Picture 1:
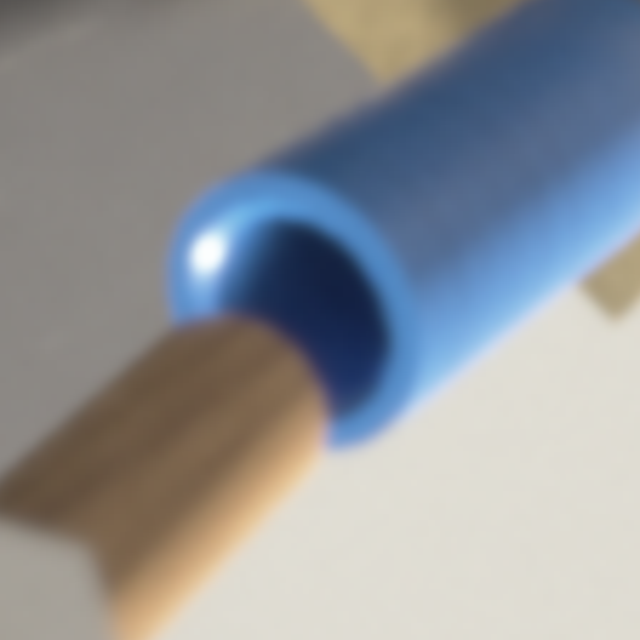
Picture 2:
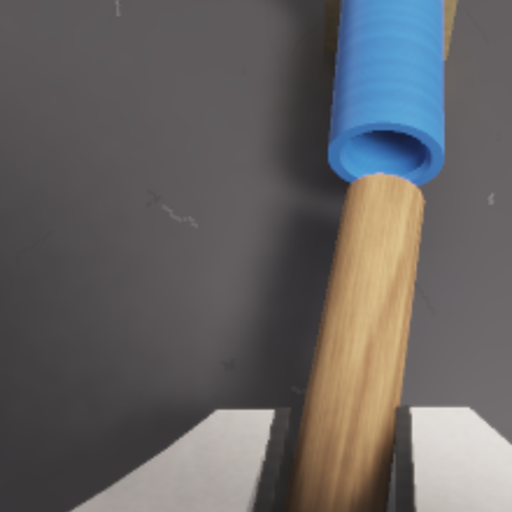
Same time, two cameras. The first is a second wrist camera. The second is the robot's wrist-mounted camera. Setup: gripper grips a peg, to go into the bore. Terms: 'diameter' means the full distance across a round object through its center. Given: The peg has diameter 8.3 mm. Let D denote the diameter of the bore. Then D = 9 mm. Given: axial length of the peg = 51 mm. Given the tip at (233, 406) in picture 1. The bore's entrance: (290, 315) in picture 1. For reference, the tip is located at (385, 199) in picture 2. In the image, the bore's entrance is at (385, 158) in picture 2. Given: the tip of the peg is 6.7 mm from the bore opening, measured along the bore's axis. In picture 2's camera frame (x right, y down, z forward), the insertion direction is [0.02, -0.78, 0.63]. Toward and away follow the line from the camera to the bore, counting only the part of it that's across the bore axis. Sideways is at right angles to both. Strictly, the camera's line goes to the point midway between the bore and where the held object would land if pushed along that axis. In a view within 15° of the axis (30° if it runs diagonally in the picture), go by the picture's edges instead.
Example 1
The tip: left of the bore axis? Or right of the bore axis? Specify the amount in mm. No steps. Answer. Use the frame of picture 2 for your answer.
0.1 mm right
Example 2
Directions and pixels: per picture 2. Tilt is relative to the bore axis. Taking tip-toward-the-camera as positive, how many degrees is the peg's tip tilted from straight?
-6 degrees
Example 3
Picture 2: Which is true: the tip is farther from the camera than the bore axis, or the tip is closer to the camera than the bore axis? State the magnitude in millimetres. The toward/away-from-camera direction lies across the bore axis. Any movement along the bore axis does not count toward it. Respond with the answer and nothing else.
1.8 mm closer
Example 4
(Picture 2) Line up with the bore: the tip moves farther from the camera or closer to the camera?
Farther
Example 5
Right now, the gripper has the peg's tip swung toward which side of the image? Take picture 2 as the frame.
Right
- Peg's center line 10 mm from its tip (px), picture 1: (121, 514)
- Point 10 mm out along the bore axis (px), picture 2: (382, 235)
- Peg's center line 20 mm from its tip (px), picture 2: (358, 368)
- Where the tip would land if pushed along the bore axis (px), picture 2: (387, 148)
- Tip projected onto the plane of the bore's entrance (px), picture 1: (318, 345)
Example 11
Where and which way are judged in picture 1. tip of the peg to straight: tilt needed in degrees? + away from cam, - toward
-6°
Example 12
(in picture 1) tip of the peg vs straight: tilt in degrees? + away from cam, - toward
+6°
